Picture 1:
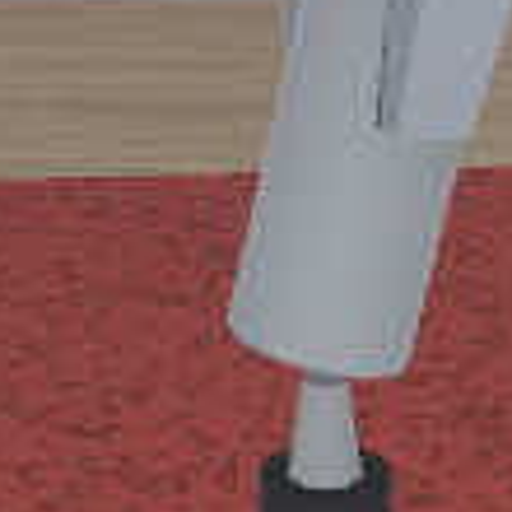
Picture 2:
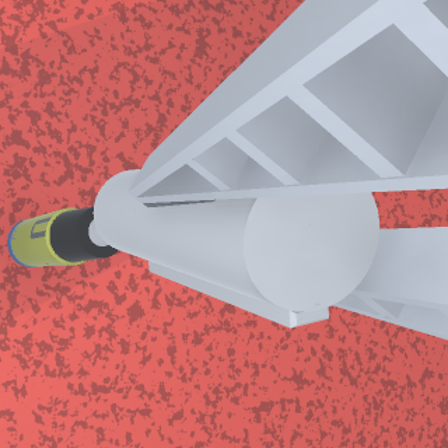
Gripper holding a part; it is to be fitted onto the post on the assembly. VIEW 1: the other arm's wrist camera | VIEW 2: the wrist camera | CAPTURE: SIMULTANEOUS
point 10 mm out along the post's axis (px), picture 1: (323, 285)

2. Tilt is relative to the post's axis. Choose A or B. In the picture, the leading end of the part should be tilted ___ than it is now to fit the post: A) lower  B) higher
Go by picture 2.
A
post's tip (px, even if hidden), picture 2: (125, 228)
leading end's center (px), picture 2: (132, 211)
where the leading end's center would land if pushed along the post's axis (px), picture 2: (118, 214)
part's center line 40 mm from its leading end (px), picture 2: (265, 231)
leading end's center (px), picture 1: (317, 342)

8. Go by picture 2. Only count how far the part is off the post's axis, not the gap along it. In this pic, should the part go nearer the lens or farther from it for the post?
Farther

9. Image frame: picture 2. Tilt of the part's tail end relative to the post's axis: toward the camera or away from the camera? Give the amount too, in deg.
toward, 11°

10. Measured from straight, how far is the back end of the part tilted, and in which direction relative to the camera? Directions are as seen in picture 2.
11°, toward the camera
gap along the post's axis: 5 mm
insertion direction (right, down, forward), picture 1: [0.02, 0.97, 0.24]

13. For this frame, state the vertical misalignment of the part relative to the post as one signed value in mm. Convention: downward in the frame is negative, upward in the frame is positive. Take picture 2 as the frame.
+4 mm
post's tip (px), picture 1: (324, 378)
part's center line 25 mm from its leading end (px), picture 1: (375, 101)
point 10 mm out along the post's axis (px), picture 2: (152, 223)
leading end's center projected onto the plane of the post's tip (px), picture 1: (318, 392)
